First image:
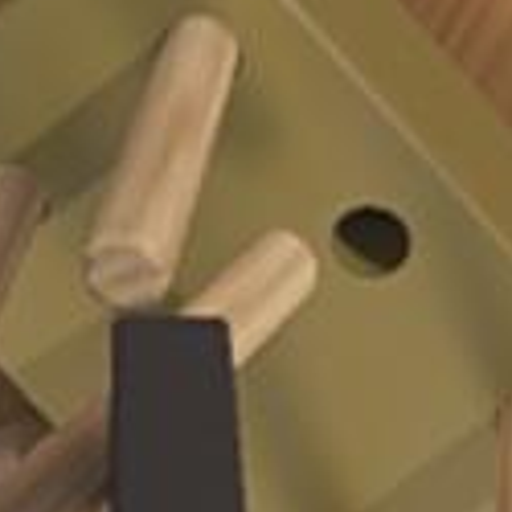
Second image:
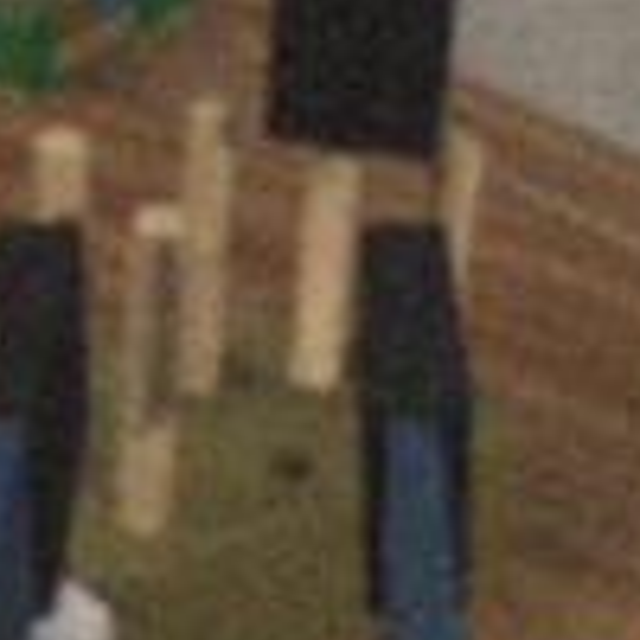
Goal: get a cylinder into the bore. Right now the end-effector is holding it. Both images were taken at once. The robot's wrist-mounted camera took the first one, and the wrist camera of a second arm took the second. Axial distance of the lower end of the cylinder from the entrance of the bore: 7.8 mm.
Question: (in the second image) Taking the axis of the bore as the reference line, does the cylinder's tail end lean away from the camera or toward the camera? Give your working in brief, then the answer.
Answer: If it were straight, the cylinder would be seen about 58° from end-on
It's seen about 76° from end-on
Its tail end leans 76 - 58 = 18° away from the camera, so its tip points toward the camera
=> away
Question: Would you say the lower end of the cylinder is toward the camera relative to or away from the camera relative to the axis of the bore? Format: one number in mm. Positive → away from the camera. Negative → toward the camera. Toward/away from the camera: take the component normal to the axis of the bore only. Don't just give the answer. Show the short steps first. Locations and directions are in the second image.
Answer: The second image: tip at [311, 384], bore at [290, 462]
The first image: tip at [284, 262], bore at [370, 242]
Let g be the gap along the axis, d the offset away from the second image's camera, and s the offset to the right in the second image
s ≈ 1.7 mm
In the second image it looks 10.3 mm out along the axis: 0.82 g + 0.57 d = 10.3
In the first image it looks -6.9 mm across the axis (right is positive): -0.99 d - 0.14 s = -6.9
Solving: g = 7.9 mm, d = 6.7 mm
=> 6.7
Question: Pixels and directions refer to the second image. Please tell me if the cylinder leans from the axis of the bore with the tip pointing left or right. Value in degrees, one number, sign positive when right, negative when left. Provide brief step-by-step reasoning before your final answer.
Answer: Tip at [311, 384]
30 mm back along its center line: [337, 159]
If it were straight, that would be at [332, 180]
The difference has a component of 3.1 px right
At about 7.81 px/mm, that's 3.1 / 7.81 = 0.4 mm
Its tail end leans asin(0.4 / 30) = 1° that way, so its tip points left
=> -1
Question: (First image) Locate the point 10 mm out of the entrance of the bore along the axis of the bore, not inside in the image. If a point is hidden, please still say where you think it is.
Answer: [362, 294]
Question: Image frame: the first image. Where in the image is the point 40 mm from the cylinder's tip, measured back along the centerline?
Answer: [60, 485]
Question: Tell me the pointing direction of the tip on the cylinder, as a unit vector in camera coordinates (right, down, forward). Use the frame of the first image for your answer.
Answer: [0.46, -0.34, 0.82]
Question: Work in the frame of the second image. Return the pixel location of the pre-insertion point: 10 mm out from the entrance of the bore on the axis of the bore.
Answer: [297, 397]
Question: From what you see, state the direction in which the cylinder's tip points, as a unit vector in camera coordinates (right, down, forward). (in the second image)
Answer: [-0.11, 0.99, 0.07]
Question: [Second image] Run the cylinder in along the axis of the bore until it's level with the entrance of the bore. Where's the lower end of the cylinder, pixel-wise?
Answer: [306, 435]
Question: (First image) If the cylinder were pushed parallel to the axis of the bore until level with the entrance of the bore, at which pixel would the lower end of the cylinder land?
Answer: [293, 221]
